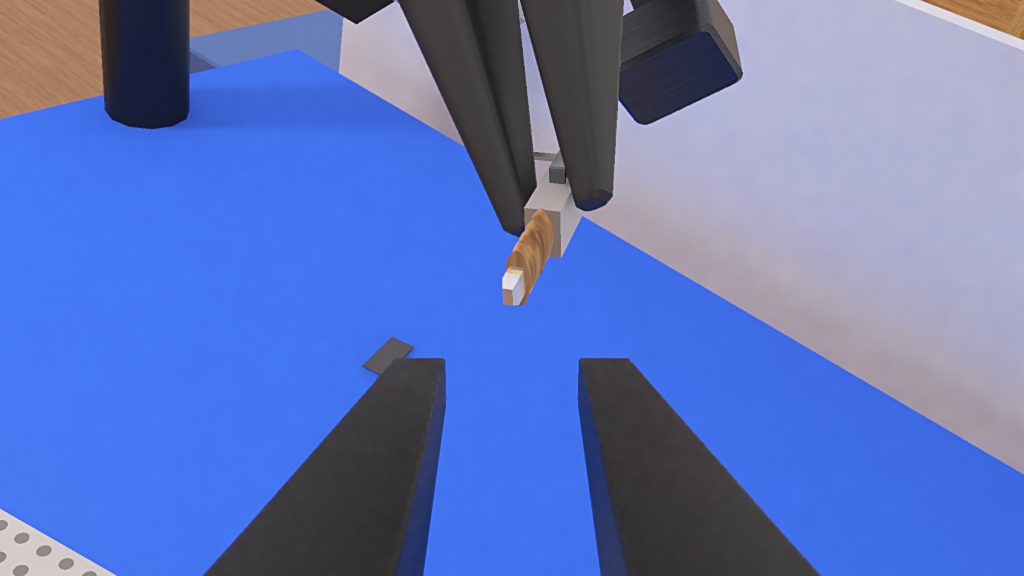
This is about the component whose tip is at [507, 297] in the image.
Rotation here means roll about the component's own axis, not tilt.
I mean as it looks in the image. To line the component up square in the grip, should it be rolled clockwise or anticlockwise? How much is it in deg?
Anticlockwise, 29°
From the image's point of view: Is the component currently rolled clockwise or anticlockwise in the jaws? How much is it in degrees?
Clockwise, 29°
